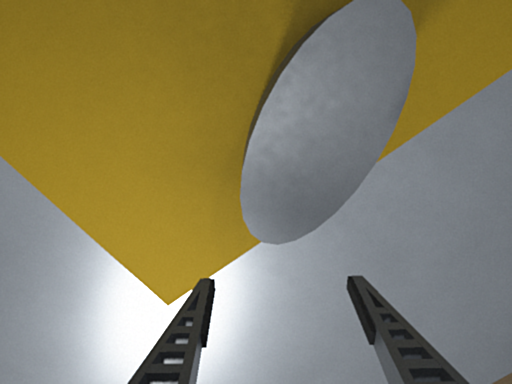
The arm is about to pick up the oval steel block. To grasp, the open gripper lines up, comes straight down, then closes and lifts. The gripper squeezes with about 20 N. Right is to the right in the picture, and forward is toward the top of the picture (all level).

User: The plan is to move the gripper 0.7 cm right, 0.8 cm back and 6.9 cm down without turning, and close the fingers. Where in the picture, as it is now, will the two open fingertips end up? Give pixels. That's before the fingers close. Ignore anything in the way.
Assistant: [238, 223] and [327, 222]

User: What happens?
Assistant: It slips out as the fingers close.

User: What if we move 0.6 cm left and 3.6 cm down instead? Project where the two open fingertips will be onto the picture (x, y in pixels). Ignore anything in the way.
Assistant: [211, 240] and [316, 238]

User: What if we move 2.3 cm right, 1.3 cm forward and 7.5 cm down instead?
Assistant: [265, 188] and [354, 187]

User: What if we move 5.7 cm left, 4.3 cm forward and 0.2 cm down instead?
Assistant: [56, 184] and [203, 181]

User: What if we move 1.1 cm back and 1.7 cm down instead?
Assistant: [220, 280] and [334, 278]

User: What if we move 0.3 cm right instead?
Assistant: [222, 284] and [353, 281]

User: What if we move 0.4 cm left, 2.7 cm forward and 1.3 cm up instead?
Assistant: [197, 243] and [353, 240]
